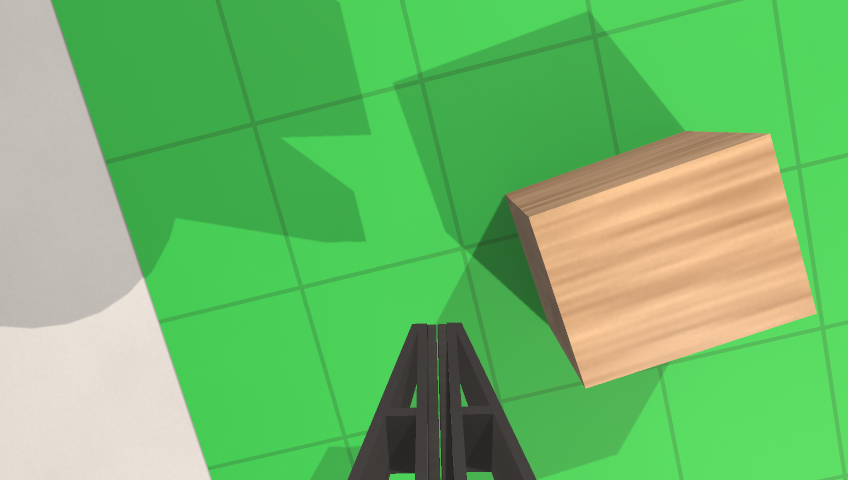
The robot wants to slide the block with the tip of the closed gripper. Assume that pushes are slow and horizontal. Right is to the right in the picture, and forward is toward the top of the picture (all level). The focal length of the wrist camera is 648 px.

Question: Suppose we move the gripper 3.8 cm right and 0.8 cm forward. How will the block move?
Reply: It slides, and turns counterclockwise by about 15° (seen from above).

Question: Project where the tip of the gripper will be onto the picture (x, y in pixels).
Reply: (648, 303)

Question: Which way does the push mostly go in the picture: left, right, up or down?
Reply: right

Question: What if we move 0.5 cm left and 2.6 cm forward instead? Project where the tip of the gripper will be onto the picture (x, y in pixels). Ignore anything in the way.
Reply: (409, 205)

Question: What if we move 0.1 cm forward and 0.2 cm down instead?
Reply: (437, 337)

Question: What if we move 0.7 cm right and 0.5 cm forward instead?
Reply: (476, 319)
